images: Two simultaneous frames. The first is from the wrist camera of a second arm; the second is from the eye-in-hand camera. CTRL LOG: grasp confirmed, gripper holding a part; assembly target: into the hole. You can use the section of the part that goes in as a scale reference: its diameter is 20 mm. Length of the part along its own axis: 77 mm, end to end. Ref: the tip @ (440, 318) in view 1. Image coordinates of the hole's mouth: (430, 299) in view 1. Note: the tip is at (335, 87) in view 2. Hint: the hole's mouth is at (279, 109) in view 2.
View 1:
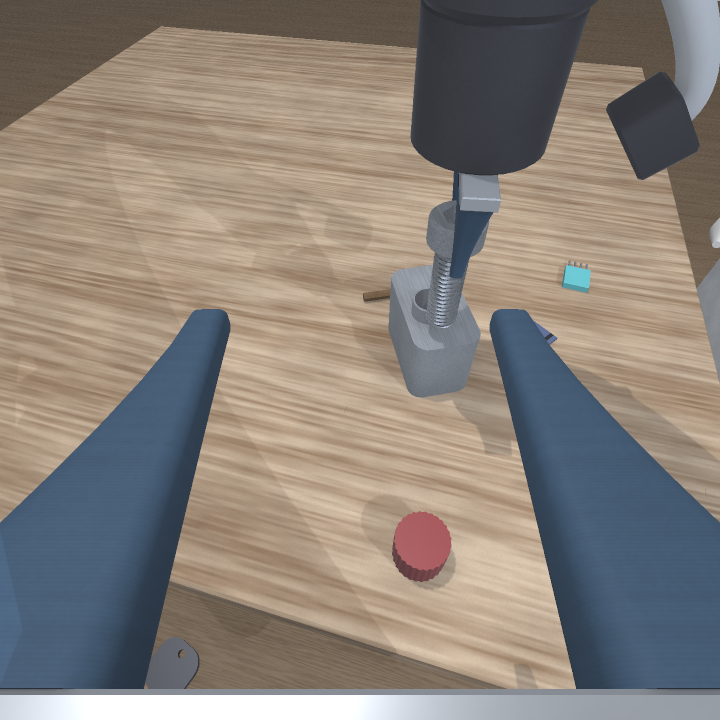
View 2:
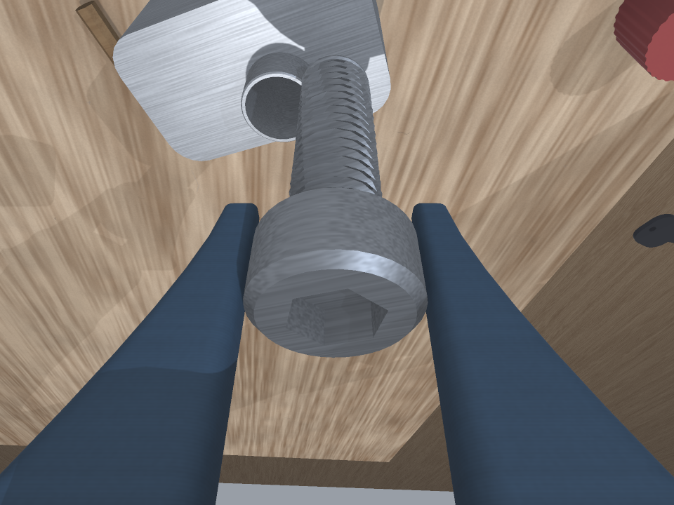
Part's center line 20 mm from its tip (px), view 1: (444, 295)
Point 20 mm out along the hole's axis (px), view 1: (433, 276)
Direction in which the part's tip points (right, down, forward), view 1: [0.01, 0.61, 0.79]
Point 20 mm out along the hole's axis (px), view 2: (273, 149)
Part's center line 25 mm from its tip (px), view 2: (335, 138)
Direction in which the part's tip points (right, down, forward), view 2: [0.00, -0.75, 0.66]
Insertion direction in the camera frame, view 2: [0.00, -0.75, 0.66]
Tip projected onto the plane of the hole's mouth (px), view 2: (335, 87)
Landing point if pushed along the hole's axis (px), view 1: (440, 318)
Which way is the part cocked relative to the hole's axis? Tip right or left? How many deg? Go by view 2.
0 degrees
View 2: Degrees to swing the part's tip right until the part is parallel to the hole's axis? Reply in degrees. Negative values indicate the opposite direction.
0
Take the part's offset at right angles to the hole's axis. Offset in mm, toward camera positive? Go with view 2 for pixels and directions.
9.1 mm
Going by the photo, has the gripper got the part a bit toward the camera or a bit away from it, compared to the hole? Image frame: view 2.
A bit toward the camera, 9.1 mm.
